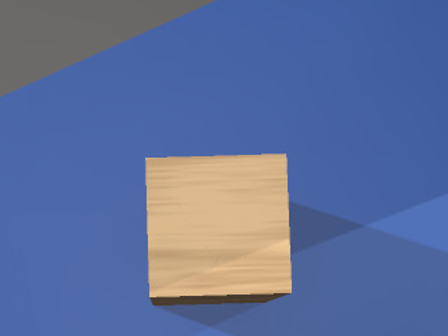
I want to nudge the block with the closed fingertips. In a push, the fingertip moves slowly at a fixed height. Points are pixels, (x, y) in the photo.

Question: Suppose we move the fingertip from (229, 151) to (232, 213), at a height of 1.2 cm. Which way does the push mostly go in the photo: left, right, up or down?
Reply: down

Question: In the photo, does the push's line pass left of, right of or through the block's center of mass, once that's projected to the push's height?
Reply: Right of it

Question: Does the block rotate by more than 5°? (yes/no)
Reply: yes
